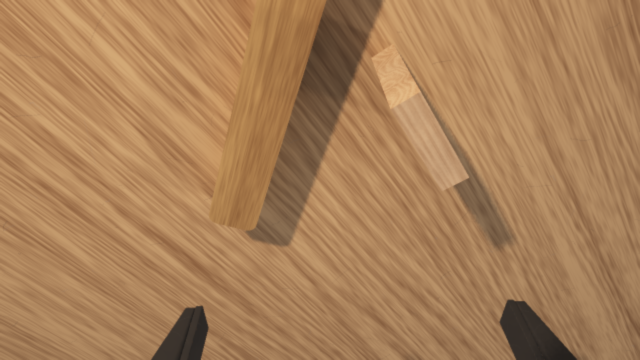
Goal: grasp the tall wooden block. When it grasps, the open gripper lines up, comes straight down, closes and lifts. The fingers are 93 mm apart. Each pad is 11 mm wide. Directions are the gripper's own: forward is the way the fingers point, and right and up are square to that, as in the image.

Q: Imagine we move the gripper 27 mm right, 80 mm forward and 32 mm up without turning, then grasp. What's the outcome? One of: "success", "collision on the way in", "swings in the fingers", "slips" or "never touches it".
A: success

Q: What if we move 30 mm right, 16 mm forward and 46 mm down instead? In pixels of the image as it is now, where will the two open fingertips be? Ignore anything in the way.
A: (307, 355) and (534, 350)

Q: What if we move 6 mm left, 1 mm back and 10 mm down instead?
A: (191, 338) and (476, 333)

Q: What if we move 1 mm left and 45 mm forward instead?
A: (227, 223) and (457, 219)
